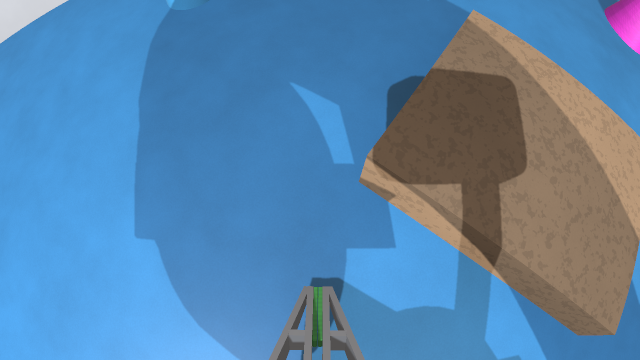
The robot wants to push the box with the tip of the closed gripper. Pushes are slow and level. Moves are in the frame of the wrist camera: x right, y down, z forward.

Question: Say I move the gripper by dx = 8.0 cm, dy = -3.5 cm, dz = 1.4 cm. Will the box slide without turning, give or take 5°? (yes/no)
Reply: yes
